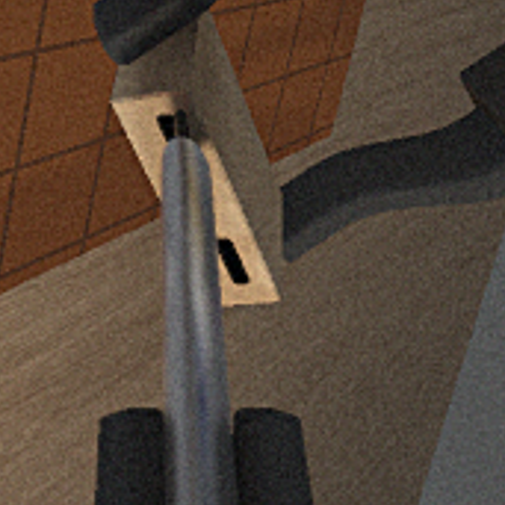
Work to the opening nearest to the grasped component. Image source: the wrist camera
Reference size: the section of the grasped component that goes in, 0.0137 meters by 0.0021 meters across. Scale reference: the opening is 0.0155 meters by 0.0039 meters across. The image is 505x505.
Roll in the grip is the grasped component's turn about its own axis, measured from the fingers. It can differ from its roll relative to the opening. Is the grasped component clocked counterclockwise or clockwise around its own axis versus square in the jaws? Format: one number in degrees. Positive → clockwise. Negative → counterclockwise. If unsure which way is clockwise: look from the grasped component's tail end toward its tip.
-9
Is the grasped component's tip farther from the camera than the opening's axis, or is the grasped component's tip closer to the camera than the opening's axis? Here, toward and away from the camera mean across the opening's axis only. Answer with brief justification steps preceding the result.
Tip at (184, 136), opening at (177, 143)
Gap along the axis ≈ 0.4 mm
Pushed straight in, it lands at (184, 134)
Its miss has a component of 9.7 px closer to the camera
Scale that way ≈ 3.8 px/mm
Offset = 9.7 / 3.8 = 2.6 mm
Final answer: Closer
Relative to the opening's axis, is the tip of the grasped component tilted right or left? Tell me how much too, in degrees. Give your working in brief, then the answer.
Tip at (184, 136)
50 mm back along its center line: (197, 419)
If it were straight, that would be at (143, 427)
The difference has a component of 52.5 px right
At about 7.77 px/mm, that's 52.5 / 7.77 = 6.8 mm
Its tail end leans asin(6.8 / 50) = 8° that way, so its tip points left
Final answer: Left, 8°
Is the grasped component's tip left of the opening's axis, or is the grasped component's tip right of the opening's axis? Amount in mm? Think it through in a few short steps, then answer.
Tip at (184, 136), opening at (177, 143)
Gap along the axis ≈ 0.4 mm
Pushed straight in, it lands at (184, 134)
Its miss has a component of 6.1 px right
Scale that way ≈ 5.56 px/mm
Offset = 6.1 / 5.56 = 1.1 mm
Final answer: Right, 1.1 mm
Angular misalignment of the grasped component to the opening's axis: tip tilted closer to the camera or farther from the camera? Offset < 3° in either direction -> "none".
Farther
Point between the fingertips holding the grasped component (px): (198, 430)
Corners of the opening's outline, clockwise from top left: (153, 115), (174, 112), (200, 170), (180, 172)
